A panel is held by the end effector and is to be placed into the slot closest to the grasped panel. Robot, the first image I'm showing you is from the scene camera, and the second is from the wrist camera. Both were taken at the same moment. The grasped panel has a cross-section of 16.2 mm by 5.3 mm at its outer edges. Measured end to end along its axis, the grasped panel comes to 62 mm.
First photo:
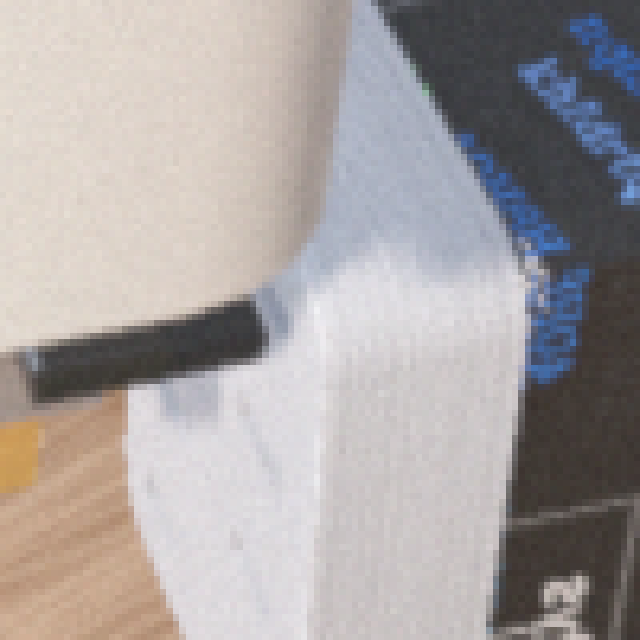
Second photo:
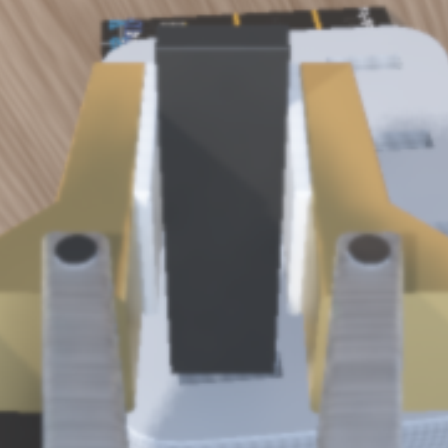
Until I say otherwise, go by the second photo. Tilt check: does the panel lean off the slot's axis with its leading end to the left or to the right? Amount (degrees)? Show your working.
Leading end at [222, 362]
50 mm back along its center line: [222, 112]
If it were straight, that would be at [222, 111]
The difference has a component of 0.2 px to the right
At about 7.92 px/mm, that's 0.2 / 7.92 = 0.0 mm
Its tail end leans asin(0.0 / 50) = 0° that way
Final answer: 0°
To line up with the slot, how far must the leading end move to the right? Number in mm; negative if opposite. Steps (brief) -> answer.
Leading end at [222, 362], slot at [229, 367]
Gap along the axis ≈ 3.3 mm
Pushed straight in, it lands at [222, 375]
Its miss has a component of 7.1 px to the left
Scale that way ≈ 6.3 px/mm
Offset = 7.1 / 6.3 = 1.1 mm
Final answer: +1.1
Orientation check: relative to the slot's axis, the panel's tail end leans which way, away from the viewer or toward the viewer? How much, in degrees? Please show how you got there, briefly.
If it were straight, the panel would be seen about 39° from end-on
It's seen about 39° from end-on
Its tail end leans 39 - 39 = 0°
Final answer: 0°
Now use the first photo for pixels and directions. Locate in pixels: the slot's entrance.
[268, 296]
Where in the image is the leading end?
[247, 300]
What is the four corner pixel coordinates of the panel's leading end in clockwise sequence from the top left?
[228, 240], [269, 332], [265, 360], [225, 268]
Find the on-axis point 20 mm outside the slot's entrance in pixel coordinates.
[116, 326]
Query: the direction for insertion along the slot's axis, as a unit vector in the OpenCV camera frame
[0.97, -0.19, 0.13]
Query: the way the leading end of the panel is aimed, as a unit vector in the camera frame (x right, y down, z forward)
[0.97, -0.19, 0.13]
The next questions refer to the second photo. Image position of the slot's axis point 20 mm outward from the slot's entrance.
[230, 283]
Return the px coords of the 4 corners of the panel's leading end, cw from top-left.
[171, 349], [273, 349], [274, 375], [170, 375]
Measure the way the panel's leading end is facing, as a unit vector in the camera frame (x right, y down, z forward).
[0.00, 0.82, 0.58]
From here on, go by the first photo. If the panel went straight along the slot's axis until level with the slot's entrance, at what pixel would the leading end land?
[272, 295]
